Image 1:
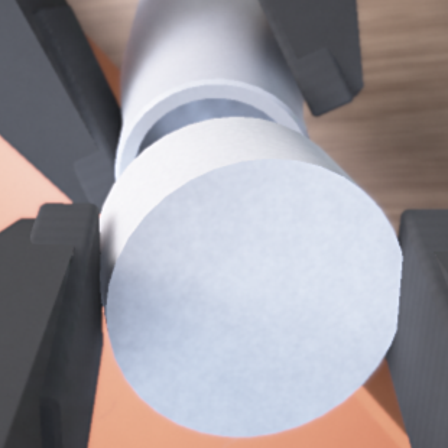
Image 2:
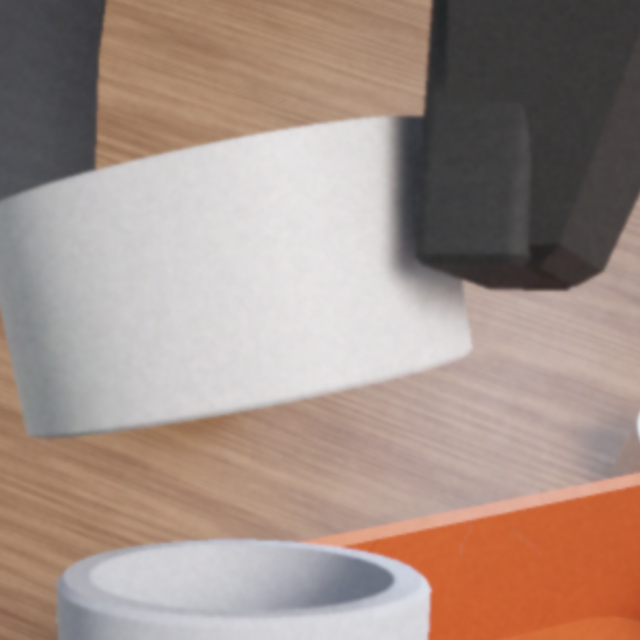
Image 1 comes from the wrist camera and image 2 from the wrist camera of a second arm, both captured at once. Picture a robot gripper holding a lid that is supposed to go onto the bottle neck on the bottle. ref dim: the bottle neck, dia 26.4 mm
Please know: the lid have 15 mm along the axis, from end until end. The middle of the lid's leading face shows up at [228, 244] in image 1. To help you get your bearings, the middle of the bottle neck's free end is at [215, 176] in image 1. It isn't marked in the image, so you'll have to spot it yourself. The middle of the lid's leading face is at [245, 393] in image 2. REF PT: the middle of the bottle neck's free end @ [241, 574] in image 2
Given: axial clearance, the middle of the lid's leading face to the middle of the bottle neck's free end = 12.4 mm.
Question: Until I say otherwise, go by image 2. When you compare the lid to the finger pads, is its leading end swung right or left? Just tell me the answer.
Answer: right
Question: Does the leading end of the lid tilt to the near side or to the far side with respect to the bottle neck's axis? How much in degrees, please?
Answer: near side, 1.0 degrees
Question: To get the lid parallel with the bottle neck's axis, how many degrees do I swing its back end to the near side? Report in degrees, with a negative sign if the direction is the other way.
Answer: +1.0
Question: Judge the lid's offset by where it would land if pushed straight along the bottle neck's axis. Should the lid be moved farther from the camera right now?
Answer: No
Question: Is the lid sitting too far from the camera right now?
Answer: Yes
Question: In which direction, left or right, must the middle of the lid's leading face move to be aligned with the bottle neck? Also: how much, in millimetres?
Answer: 0 mm
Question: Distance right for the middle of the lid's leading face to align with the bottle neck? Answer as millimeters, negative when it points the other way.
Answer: 0
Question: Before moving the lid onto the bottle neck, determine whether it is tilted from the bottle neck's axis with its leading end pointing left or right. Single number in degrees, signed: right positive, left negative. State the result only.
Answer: +11.0
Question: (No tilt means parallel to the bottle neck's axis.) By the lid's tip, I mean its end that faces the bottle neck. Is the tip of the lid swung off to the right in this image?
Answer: Yes.
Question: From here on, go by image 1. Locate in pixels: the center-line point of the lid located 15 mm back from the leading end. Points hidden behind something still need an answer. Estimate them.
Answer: [258, 303]
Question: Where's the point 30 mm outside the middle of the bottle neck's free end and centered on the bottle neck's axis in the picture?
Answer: [220, 294]
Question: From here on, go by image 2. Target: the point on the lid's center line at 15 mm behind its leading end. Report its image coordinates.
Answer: [207, 176]
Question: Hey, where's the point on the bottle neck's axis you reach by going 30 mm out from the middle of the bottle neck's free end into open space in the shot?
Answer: [248, 126]
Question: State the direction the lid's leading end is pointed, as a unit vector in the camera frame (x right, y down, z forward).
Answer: [0.19, 0.96, 0.22]
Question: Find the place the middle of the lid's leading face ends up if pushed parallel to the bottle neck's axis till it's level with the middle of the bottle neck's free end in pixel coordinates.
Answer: [243, 563]
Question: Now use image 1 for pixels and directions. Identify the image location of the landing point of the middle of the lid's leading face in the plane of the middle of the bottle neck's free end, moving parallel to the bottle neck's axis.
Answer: [225, 200]
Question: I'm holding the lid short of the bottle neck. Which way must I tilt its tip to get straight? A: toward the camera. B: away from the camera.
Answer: A
